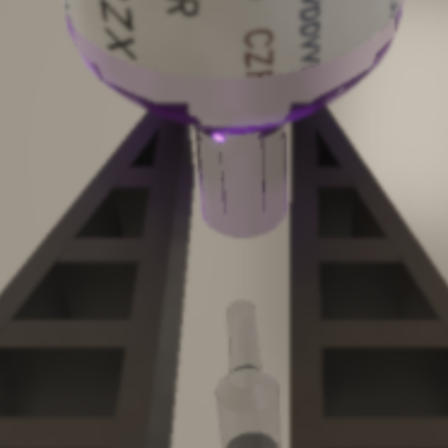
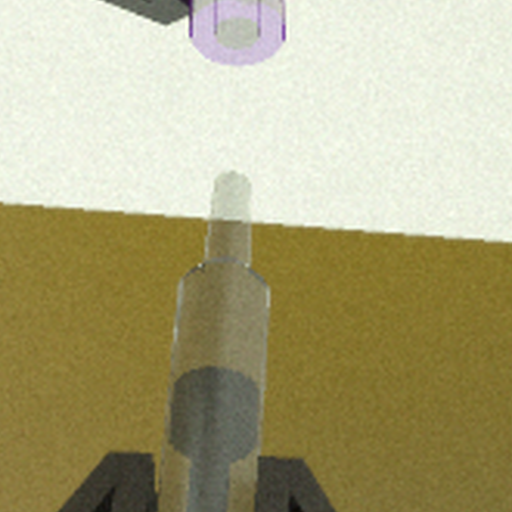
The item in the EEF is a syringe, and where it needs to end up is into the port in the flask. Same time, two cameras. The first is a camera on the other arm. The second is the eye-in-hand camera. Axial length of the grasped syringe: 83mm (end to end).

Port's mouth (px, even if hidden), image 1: (244, 207)
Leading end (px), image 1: (241, 308)
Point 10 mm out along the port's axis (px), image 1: (246, 257)
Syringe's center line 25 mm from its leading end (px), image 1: (249, 426)
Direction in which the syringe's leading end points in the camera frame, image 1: [-0.03, -0.87, -0.50]
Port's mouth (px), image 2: (237, 33)
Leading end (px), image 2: (232, 184)
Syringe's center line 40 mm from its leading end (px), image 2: (210, 464)
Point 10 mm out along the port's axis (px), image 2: (238, 99)
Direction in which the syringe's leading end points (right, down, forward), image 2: [0.03, -0.86, 0.51]
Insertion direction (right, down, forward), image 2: [-0.03, -0.93, 0.35]
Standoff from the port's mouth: 22 mm
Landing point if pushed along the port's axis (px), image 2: (230, 38)
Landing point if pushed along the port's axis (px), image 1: (235, 206)

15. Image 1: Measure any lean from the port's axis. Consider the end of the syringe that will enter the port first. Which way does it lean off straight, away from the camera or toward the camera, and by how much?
Away from the camera, 11°

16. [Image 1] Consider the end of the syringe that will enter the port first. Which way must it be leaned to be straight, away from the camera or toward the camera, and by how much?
Toward the camera, 11°

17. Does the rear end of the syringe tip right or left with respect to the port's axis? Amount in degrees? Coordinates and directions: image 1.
Right, 1°

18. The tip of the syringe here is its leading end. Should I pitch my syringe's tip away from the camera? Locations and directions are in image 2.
No.
